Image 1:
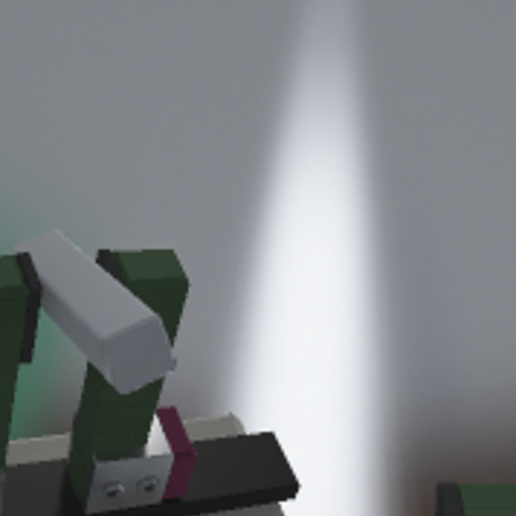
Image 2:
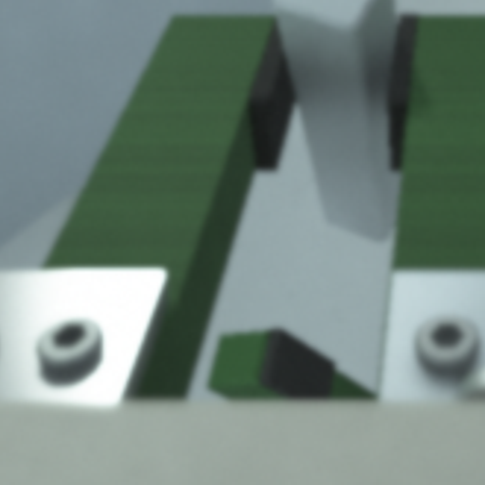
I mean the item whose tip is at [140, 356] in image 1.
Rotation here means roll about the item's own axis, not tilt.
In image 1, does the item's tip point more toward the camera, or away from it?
toward

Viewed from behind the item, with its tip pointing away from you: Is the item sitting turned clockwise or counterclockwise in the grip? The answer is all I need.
clockwise

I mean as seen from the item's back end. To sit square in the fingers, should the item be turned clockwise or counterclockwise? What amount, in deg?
counterclockwise, 21°

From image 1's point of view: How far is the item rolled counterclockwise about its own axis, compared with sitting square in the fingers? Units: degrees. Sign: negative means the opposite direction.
21
